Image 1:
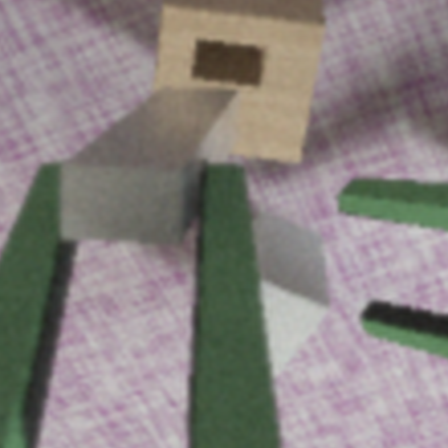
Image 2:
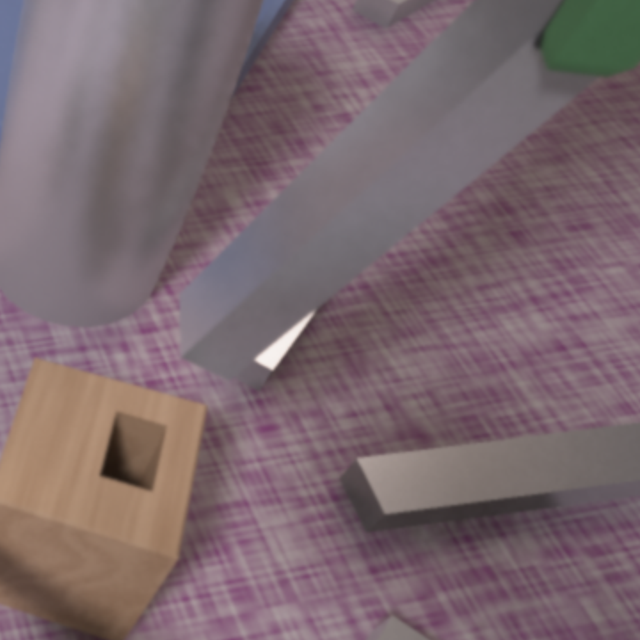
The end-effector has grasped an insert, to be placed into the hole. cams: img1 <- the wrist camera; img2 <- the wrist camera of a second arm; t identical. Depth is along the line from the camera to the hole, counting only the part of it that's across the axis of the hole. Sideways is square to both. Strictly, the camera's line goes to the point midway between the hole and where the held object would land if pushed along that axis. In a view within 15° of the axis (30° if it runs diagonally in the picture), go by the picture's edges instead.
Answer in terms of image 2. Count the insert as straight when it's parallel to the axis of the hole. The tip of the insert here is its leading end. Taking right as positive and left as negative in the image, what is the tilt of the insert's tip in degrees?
-19°
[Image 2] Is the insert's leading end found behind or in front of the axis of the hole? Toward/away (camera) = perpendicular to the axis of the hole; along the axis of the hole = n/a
Behind
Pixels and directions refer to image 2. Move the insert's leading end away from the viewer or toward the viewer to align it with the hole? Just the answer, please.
Toward
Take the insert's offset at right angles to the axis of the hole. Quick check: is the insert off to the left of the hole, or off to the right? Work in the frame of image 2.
It's off to the right.
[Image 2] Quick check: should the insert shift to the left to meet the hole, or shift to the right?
It should shift to the left.
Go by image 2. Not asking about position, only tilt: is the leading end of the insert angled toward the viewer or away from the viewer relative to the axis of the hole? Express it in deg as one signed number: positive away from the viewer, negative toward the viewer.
-11
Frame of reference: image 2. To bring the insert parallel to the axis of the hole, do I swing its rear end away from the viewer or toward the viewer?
Toward
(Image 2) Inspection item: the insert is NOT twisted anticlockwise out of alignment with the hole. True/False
False
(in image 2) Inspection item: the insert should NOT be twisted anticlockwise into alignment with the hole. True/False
True
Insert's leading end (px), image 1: [200, 111]
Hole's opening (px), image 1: [229, 63]
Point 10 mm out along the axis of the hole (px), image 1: [228, 90]
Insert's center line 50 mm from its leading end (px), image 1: [145, 175]
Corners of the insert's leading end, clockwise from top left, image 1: [162, 86], [239, 89], [238, 137], [161, 134]
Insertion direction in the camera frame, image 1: [0.00, -0.44, 0.90]
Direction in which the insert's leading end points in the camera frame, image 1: [0.08, -0.08, 0.99]
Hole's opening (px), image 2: [133, 450]
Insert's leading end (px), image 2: [203, 336]
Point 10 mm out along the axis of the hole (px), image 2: [150, 413]
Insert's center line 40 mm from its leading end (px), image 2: [475, 89]
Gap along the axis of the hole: 23 mm
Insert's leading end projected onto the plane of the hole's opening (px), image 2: [157, 432]
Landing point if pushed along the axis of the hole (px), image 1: [205, 45]
